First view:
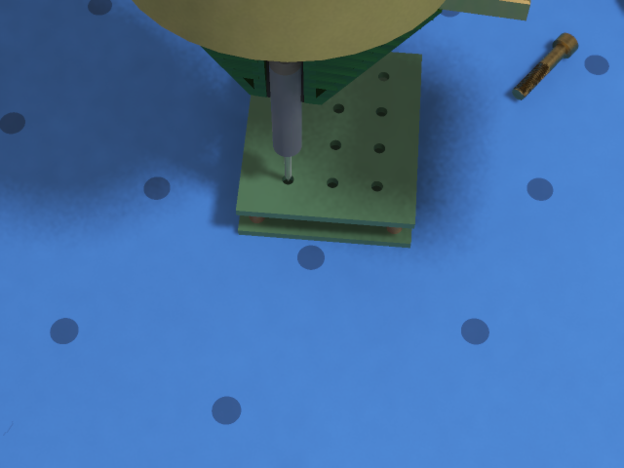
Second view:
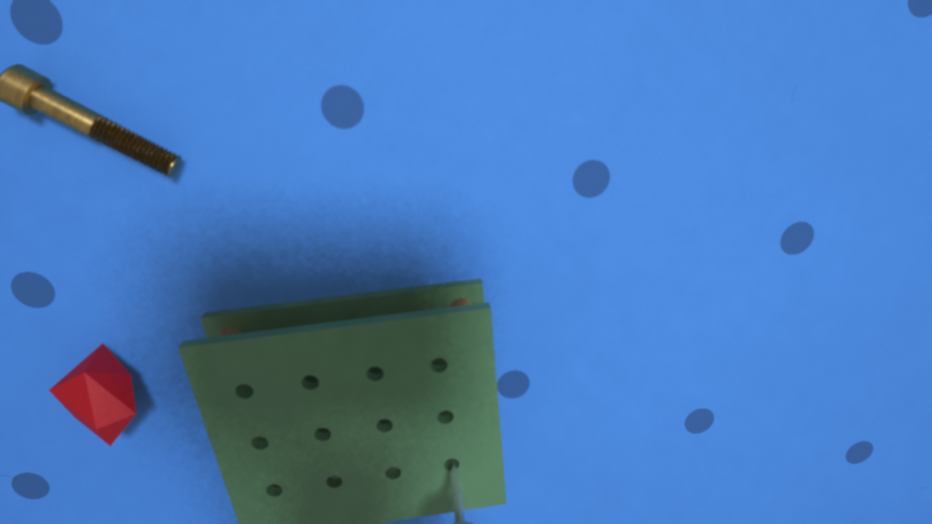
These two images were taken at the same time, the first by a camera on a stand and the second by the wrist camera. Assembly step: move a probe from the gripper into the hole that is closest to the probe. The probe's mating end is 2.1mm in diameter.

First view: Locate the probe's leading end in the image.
(288, 180)

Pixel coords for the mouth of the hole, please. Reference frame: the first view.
(288, 179)

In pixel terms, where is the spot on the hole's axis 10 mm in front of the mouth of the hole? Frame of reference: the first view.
(287, 162)

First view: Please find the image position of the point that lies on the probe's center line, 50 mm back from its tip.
(285, 84)

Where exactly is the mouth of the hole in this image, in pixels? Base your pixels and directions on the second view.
(451, 464)

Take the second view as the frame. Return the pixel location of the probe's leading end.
(453, 464)

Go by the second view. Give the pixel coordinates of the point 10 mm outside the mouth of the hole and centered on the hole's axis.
(455, 497)

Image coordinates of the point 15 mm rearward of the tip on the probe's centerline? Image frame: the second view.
(459, 515)

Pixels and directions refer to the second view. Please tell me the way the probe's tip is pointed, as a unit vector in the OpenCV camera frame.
[-0.11, -0.39, 0.91]

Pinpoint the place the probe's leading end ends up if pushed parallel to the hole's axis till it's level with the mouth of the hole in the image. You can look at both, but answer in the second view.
(453, 463)

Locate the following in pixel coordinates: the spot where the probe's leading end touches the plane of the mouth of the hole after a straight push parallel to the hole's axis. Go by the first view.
(288, 180)
